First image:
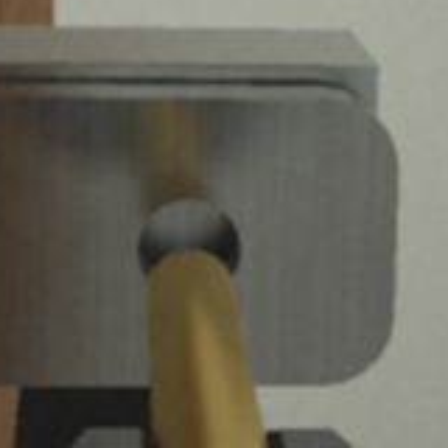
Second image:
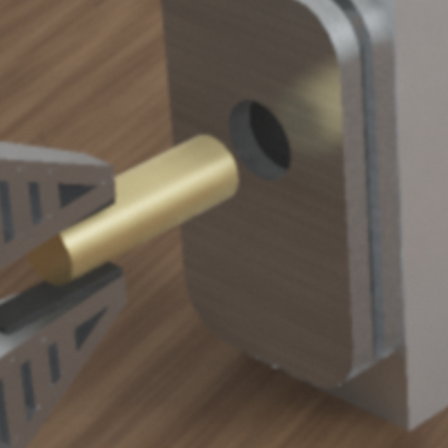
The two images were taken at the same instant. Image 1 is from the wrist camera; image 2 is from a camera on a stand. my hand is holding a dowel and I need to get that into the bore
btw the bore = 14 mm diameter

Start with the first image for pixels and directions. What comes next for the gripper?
It's lined up and straight, so push it straight in.
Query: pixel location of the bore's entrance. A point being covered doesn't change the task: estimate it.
(189, 250)
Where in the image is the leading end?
(189, 293)
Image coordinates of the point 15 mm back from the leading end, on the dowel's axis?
(201, 377)
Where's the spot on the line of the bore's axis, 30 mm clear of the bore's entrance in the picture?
(212, 411)
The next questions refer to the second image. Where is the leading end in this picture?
(213, 167)
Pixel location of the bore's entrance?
(259, 140)
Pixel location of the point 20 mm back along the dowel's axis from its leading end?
(119, 215)
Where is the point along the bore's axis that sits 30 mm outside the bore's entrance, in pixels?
(119, 210)
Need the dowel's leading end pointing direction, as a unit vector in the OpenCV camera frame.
[0.60, -0.39, 0.70]
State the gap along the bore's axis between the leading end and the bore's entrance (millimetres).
10.1
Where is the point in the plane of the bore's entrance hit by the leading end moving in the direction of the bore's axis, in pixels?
(258, 144)
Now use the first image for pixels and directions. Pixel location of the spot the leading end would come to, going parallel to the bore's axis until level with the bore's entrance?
(183, 248)
